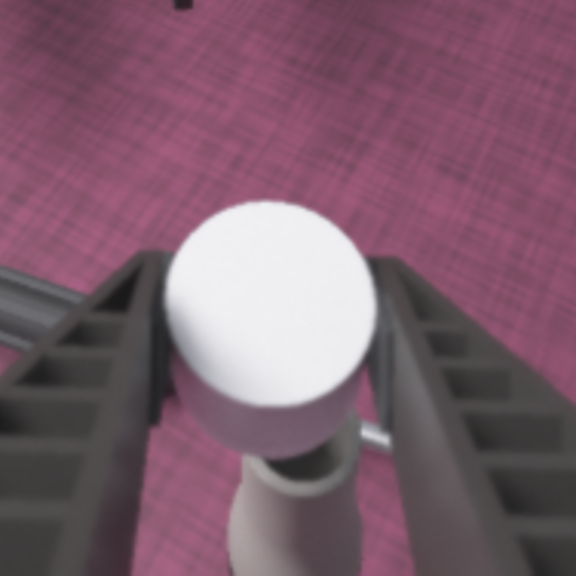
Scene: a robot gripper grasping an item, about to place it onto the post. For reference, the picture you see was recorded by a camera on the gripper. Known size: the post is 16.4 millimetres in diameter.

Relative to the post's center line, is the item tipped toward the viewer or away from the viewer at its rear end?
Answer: Toward
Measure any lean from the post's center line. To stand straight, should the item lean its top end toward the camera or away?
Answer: away
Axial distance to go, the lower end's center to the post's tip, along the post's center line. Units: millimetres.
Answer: 25 mm
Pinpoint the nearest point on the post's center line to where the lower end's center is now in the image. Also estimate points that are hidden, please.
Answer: [306, 335]
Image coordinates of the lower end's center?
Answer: [266, 356]
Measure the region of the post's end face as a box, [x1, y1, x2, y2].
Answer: [241, 369, 362, 495]
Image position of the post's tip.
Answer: [301, 429]
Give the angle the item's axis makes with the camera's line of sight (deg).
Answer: 23.4
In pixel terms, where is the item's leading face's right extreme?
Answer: [362, 364]
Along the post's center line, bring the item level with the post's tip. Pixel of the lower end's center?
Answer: [265, 449]
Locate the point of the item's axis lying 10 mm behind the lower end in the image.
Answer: [268, 317]
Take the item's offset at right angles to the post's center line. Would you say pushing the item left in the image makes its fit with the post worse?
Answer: Yes
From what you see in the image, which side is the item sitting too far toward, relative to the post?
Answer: The left
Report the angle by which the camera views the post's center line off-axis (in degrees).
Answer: 24.2
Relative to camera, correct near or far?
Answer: Far
